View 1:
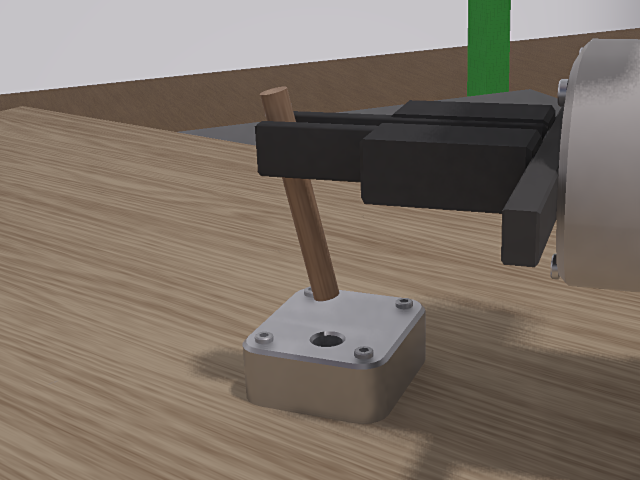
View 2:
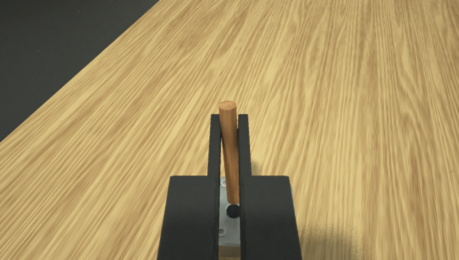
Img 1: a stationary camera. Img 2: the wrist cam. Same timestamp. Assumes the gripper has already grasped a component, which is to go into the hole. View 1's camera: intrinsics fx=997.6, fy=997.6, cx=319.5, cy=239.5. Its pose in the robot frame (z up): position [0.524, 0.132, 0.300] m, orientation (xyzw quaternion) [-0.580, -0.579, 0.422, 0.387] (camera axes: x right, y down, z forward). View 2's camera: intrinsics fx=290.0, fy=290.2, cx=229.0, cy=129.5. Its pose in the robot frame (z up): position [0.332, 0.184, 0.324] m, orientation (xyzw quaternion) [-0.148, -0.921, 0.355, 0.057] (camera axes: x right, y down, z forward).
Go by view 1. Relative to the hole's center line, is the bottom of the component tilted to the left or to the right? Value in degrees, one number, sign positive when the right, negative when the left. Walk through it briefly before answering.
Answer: Bottom at (326, 295)
30 mm back along its center line: (295, 175)
If it were straight, that would be at (321, 172)
The difference has a component of 26.3 px to the left
At about 4.47 px/mm, that's 26.3 / 4.47 = 5.9 mm
Its top leans asin(5.9 / 30) = 11° that way, so its bottom points to the right
Answer: 11
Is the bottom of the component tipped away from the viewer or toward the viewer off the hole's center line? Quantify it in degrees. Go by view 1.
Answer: Toward, 1 degree
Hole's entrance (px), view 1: (327, 339)
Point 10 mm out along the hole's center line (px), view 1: (325, 300)
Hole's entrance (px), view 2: (233, 210)
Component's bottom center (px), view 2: (234, 199)
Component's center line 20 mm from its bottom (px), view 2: (231, 166)
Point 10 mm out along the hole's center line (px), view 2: (234, 200)
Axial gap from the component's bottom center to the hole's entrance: 11.3 mm
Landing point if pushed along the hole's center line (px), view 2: (233, 210)
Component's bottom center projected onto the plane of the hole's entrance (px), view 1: (328, 339)
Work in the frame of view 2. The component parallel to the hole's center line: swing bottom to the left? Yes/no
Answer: Yes
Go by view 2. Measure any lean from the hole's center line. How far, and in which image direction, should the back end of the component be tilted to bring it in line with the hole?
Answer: 4° to the right
